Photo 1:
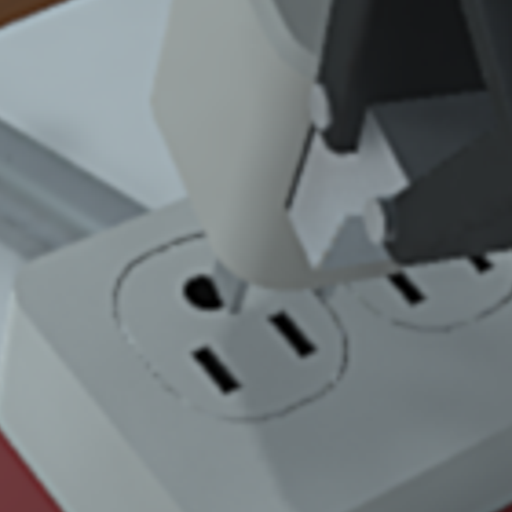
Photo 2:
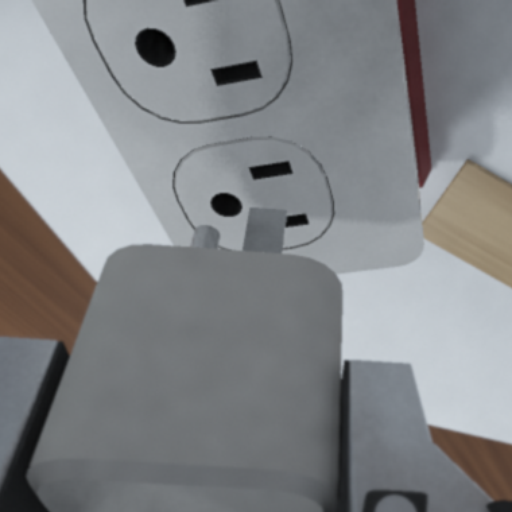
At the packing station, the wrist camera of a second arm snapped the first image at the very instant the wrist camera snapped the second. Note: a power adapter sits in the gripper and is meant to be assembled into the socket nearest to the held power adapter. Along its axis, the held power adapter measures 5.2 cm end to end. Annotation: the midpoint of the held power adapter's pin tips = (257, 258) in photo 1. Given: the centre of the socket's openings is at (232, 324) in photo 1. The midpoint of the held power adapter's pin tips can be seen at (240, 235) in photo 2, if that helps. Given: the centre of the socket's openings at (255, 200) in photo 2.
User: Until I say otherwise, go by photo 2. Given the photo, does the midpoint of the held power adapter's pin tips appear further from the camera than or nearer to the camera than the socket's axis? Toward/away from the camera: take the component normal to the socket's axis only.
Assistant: nearer
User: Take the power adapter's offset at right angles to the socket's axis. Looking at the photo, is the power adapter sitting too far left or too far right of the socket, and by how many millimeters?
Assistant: Too far left, 1.6 mm
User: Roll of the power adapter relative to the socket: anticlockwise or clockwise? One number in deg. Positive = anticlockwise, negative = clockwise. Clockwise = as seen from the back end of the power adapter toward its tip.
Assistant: -16
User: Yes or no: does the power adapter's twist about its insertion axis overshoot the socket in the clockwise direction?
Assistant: Yes
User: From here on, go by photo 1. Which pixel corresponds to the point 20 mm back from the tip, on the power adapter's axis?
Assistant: (290, 151)
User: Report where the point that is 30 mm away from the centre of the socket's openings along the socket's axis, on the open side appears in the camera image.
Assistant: (278, 170)
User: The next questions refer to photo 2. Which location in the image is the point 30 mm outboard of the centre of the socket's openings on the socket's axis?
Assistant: (234, 321)
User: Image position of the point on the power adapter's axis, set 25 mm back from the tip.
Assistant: (220, 347)
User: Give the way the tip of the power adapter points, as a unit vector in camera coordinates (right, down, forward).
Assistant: [0.02, -0.78, 0.62]
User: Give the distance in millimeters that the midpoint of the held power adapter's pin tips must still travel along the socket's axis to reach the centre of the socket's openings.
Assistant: 11.6 mm
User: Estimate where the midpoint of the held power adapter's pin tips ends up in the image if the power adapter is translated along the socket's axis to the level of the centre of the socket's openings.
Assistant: (247, 193)
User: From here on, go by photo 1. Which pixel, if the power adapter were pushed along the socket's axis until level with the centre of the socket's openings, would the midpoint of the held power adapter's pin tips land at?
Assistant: (240, 314)
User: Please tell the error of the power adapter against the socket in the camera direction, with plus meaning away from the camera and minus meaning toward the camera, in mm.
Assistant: +2.0 mm
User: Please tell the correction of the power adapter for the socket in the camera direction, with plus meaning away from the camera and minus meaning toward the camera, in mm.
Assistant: -2.0 mm
